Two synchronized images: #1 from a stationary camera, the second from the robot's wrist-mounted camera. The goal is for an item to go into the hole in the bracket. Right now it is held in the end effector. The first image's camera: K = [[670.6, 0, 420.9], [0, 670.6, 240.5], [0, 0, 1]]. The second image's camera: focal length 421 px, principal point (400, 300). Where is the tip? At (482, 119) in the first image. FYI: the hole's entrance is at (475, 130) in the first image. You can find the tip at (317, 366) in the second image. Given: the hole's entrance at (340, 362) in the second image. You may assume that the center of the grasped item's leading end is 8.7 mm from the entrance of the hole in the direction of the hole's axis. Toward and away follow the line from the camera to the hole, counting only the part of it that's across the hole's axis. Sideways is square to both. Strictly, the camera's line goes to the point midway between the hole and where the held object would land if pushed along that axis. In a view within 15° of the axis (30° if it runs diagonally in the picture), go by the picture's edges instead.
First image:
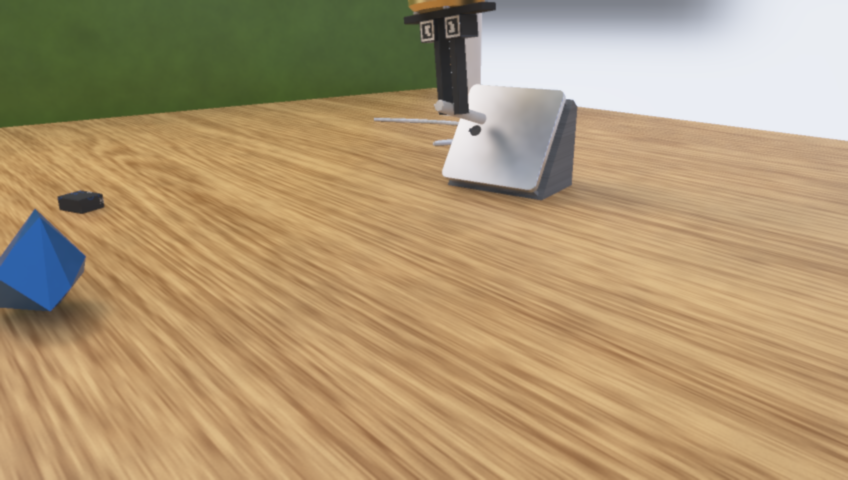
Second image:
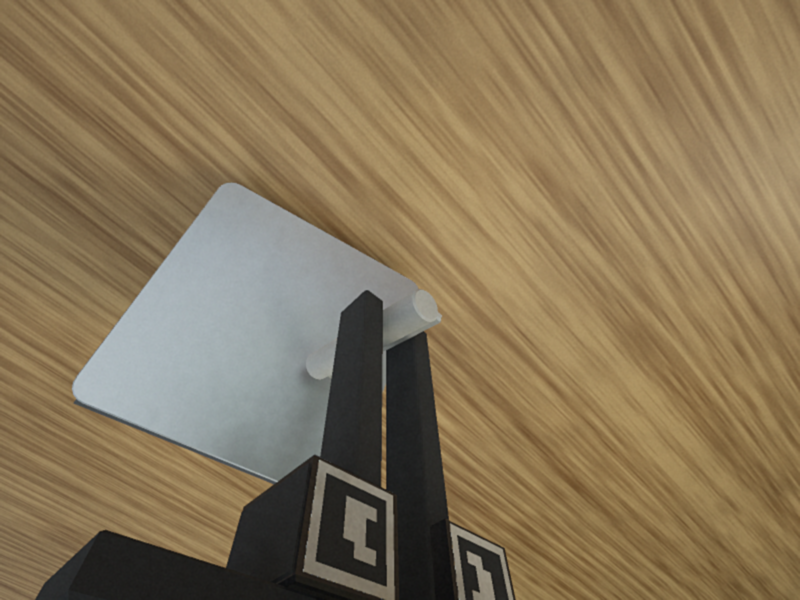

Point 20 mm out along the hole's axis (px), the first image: (466, 119)
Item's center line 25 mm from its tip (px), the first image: (462, 113)
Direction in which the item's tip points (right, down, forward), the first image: [0.73, 0.08, 0.68]
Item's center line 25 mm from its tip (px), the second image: (362, 340)
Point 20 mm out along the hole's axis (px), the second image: (357, 351)
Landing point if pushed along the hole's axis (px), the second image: (311, 370)
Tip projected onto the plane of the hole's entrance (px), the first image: (486, 123)

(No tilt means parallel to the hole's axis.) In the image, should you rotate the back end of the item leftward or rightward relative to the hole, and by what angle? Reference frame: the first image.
Rightward, 21.7°

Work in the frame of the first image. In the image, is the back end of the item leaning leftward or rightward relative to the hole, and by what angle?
Leftward, 21.7°

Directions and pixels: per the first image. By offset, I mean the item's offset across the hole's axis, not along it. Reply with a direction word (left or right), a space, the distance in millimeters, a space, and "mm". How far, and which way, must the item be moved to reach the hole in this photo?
left 11 mm

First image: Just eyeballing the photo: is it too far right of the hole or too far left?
It's too far right.

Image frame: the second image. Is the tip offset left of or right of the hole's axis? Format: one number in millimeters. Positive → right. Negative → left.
-11

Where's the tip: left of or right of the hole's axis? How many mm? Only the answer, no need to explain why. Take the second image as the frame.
Left, 11 mm

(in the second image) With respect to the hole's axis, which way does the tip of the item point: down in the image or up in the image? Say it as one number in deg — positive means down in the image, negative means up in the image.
9.5

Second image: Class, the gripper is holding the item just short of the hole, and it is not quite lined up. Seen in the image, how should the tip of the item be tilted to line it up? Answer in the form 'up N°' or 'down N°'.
up 9.5°
